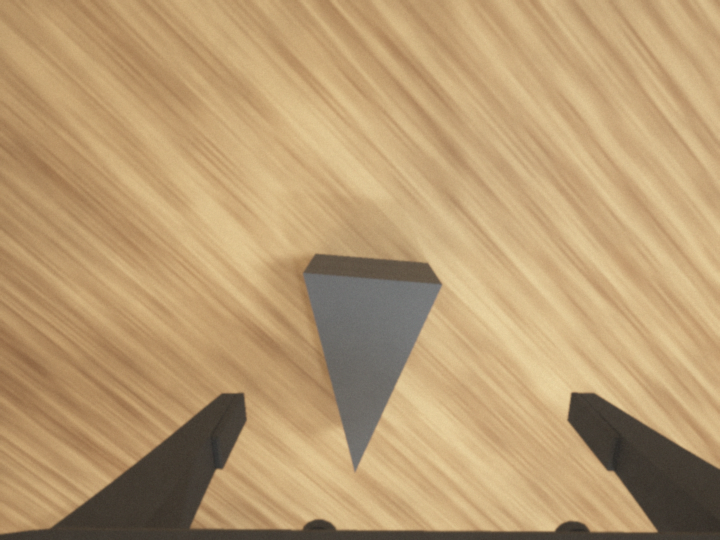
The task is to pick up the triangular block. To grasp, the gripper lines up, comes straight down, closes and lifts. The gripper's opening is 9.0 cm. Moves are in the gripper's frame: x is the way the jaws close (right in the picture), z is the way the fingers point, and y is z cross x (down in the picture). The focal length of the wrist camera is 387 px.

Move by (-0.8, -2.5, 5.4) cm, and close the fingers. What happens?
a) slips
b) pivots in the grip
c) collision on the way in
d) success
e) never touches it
d

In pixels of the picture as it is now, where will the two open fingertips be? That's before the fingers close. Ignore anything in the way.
(262, 271) and (487, 269)

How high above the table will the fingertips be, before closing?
1.1 cm

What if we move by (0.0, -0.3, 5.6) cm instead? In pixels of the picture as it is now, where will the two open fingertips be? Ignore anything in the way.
(286, 320) and (501, 319)

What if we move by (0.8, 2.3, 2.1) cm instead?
(292, 428) and (552, 429)
